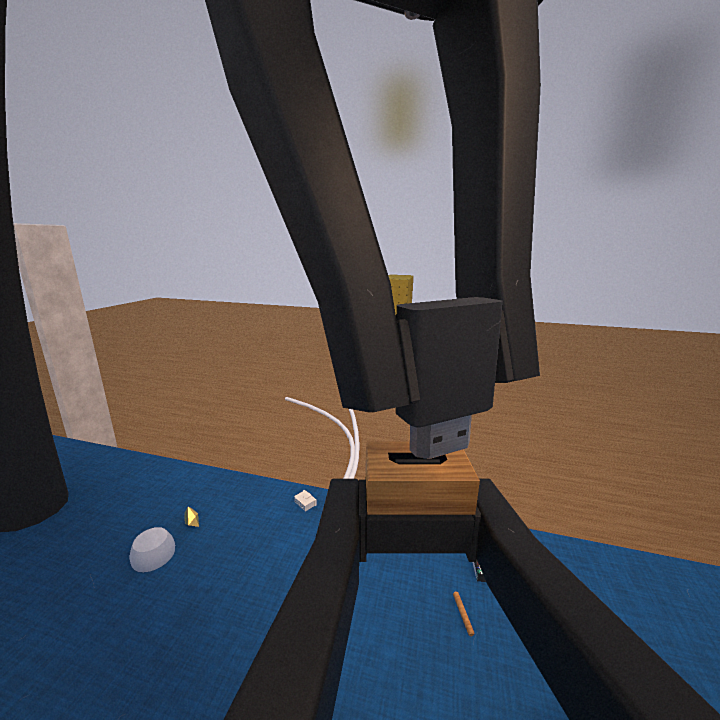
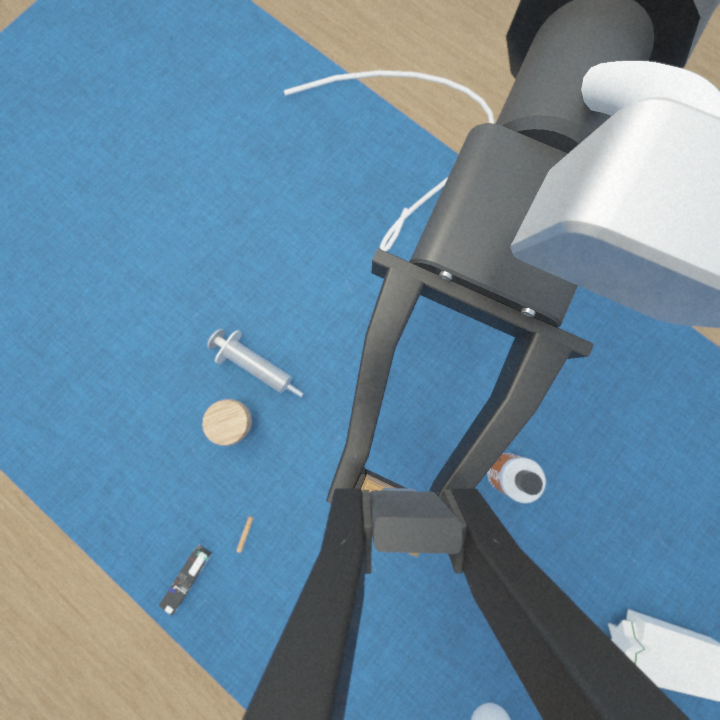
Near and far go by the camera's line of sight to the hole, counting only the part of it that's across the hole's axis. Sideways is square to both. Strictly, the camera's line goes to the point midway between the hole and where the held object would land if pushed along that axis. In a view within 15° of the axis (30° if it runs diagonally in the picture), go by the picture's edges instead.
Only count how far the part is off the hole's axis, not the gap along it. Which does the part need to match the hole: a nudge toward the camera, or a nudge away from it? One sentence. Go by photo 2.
It needs a nudge away from the camera.
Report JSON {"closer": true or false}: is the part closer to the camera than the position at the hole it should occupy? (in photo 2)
{"closer": true}
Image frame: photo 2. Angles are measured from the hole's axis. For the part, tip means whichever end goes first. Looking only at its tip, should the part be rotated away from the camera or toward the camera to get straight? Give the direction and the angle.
Away from the camera, 2.1°
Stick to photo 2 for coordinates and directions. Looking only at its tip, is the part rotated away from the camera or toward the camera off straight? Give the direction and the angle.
Toward the camera, 2.1°
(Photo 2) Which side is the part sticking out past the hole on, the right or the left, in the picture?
right
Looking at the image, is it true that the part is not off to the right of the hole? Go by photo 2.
No
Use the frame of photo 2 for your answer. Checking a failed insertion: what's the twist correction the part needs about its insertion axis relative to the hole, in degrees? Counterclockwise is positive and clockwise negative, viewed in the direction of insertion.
-22.9°
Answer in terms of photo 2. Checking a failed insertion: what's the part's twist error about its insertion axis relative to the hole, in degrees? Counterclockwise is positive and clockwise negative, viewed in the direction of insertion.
22.9°
